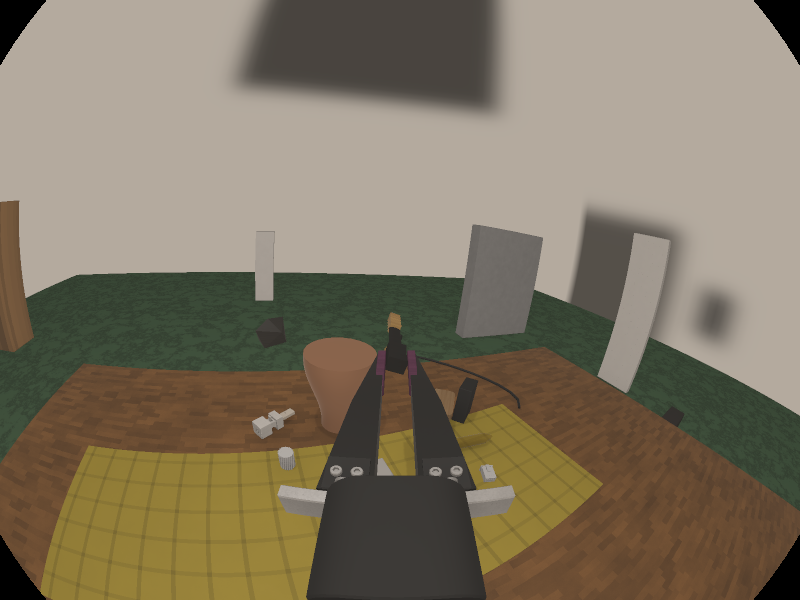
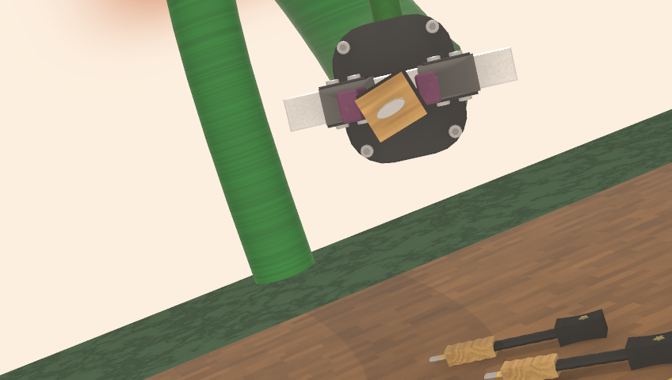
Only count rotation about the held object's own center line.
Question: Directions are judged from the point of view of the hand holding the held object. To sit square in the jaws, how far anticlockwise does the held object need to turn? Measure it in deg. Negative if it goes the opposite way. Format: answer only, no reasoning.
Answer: +19
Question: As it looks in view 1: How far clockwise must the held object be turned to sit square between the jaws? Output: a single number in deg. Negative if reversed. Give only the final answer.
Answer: -19
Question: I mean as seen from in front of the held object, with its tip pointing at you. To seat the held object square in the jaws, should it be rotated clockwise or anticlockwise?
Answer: clockwise
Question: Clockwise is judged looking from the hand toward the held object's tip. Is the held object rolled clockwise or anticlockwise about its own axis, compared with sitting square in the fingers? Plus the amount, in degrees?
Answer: clockwise, 19°
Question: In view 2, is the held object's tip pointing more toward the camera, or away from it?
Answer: toward
